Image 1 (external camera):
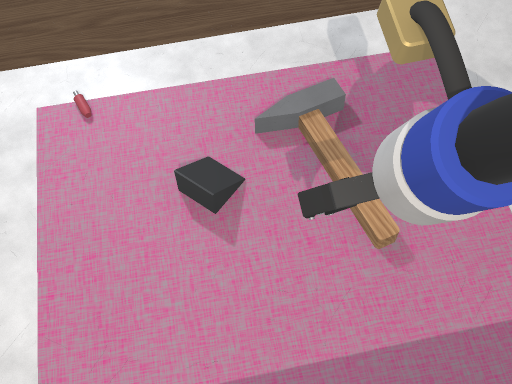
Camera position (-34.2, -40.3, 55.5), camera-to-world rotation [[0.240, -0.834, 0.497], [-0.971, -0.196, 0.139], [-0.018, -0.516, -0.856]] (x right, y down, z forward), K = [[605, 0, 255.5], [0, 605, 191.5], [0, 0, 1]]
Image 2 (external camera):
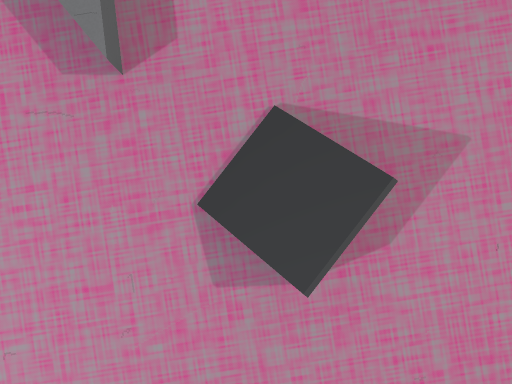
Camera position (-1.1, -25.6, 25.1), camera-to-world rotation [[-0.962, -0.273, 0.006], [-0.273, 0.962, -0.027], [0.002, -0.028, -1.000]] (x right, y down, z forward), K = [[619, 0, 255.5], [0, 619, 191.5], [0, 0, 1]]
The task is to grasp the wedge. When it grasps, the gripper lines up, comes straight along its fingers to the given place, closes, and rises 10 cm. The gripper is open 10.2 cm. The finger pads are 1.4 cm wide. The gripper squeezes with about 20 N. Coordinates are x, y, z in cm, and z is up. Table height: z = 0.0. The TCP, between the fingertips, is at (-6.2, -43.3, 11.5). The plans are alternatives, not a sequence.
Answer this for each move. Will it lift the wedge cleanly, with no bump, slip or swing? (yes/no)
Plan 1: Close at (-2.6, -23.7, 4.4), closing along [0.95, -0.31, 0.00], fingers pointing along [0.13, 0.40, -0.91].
no
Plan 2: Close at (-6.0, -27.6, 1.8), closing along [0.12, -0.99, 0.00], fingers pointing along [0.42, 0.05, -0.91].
no
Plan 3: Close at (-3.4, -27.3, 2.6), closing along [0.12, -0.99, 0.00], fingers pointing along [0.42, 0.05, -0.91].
yes
